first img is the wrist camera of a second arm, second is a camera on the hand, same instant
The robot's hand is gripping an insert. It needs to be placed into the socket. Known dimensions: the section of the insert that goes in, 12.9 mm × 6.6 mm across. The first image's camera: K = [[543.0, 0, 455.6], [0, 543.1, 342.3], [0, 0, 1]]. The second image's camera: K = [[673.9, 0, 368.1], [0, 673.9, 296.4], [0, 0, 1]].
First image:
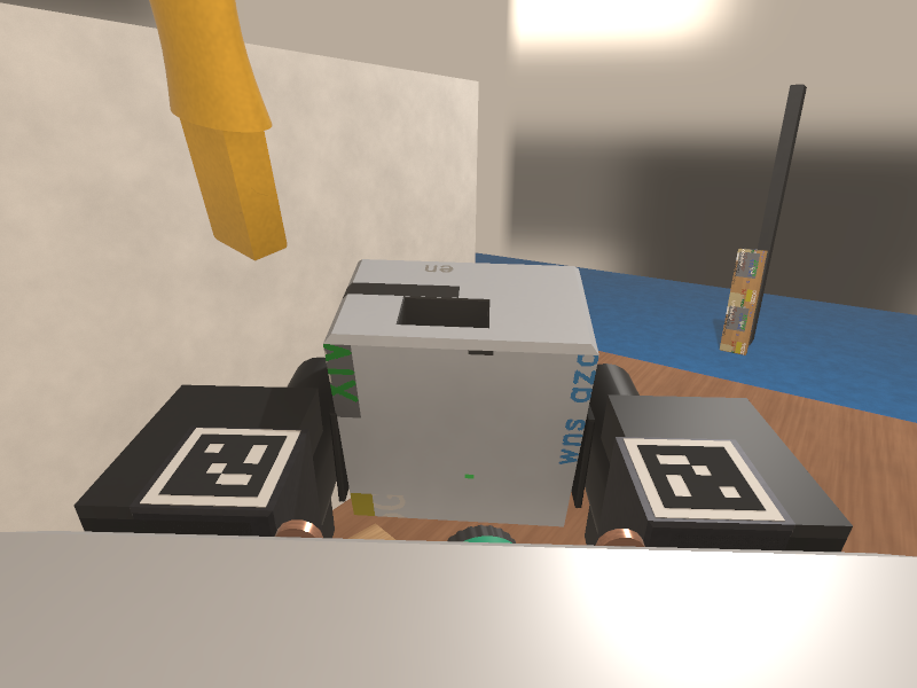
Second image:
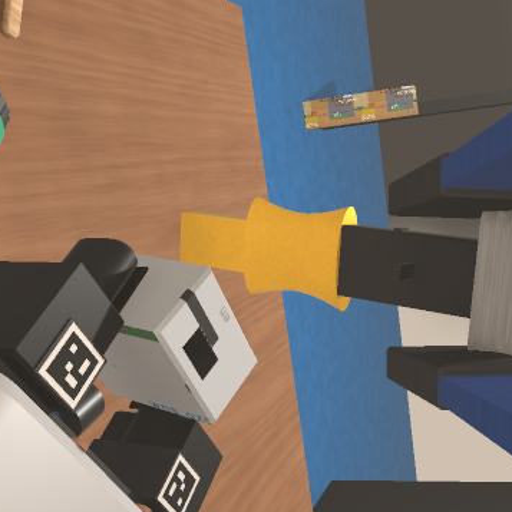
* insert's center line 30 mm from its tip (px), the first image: (204, 55)
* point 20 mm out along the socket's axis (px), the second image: (256, 367)
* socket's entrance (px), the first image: (444, 311)
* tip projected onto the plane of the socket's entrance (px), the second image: (174, 234)
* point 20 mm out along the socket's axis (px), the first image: (443, 193)
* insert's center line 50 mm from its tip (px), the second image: (355, 260)
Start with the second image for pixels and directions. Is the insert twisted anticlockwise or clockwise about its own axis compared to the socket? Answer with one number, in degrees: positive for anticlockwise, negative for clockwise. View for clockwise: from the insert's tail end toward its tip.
-37
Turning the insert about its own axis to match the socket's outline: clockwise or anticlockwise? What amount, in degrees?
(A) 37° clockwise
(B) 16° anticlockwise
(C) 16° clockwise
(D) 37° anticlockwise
D
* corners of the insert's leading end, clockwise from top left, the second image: (181, 213), (198, 212), (196, 258), (179, 260)
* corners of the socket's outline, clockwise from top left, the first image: (404, 296), (488, 299), (487, 327), (397, 323)
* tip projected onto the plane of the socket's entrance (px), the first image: (257, 269)
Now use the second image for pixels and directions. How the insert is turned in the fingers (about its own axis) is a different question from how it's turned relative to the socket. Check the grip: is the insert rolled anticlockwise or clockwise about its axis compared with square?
anticlockwise
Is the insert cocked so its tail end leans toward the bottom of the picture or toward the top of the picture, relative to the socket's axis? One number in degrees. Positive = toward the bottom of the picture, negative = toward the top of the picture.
0
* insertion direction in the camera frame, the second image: [-0.88, -0.15, 0.45]
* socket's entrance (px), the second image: (201, 353)
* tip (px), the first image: (250, 243)
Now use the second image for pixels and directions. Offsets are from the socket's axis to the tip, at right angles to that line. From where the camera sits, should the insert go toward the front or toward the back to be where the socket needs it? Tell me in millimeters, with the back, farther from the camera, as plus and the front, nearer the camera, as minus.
+20.7 mm
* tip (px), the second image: (189, 236)
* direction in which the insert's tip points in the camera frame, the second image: [-0.88, -0.15, 0.45]
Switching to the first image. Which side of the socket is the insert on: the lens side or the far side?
the far side
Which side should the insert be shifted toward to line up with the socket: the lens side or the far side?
the lens side
